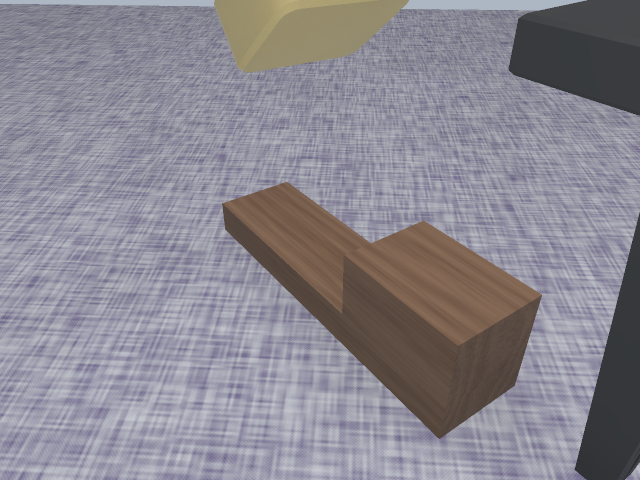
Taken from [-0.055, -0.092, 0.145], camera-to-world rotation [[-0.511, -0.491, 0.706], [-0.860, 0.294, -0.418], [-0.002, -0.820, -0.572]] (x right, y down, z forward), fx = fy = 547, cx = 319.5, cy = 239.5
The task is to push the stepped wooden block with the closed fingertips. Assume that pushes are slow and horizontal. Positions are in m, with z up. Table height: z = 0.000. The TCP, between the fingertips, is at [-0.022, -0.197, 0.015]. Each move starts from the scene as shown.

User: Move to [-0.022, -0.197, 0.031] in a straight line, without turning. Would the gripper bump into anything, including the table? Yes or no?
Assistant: No

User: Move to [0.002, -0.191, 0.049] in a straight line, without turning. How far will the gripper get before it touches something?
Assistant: All the way

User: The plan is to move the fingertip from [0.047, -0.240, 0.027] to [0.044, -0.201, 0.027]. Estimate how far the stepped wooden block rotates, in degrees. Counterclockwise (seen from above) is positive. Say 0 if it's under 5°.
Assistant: -11

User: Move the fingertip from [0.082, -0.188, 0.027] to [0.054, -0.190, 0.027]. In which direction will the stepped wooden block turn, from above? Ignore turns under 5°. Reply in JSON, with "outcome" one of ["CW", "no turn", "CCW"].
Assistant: {"outcome": "no turn"}

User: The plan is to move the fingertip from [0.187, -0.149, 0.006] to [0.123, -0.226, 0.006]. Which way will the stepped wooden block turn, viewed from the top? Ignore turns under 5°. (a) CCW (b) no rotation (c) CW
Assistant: c

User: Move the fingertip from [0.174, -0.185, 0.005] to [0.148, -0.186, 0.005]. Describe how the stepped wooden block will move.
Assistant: It slides along with almost no turn.

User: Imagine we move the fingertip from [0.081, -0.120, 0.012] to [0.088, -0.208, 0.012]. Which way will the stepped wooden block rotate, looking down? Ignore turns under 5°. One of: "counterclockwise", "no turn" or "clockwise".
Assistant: clockwise

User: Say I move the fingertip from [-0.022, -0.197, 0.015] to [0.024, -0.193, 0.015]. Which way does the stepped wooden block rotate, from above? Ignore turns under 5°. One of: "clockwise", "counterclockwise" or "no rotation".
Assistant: no rotation

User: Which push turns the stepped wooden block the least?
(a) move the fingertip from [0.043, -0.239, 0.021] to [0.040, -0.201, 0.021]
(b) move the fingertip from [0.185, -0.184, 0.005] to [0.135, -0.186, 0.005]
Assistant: (b)

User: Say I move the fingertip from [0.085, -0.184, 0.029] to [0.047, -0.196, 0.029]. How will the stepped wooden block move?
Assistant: It slides along with almost no turn.
